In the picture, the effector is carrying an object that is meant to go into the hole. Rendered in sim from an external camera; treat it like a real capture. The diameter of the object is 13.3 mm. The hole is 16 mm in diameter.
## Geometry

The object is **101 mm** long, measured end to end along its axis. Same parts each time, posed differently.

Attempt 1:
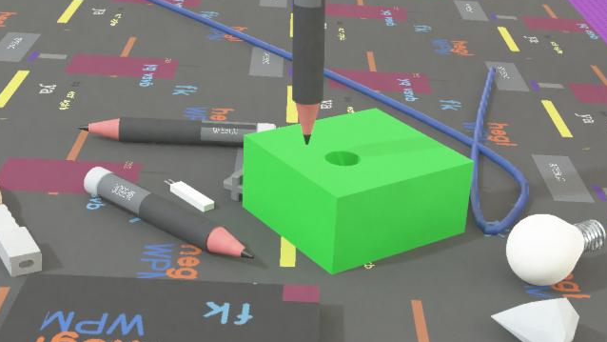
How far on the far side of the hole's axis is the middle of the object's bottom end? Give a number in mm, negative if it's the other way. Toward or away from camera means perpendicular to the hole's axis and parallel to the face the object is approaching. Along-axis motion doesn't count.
-2.7

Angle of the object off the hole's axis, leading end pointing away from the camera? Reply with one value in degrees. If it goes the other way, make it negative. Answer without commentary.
+2

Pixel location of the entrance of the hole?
(342, 158)

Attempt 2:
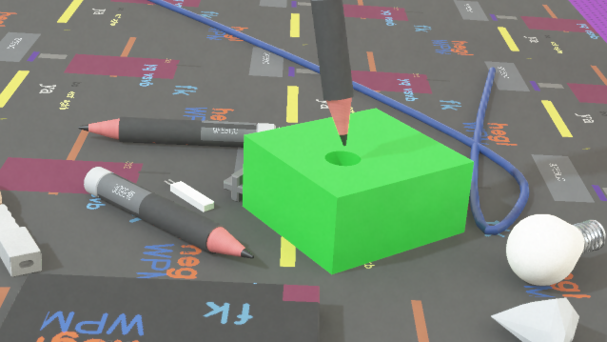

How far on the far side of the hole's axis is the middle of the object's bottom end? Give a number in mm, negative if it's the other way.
-2.7

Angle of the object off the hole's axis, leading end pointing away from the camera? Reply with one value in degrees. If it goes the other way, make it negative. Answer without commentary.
-11

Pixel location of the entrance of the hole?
(342, 158)
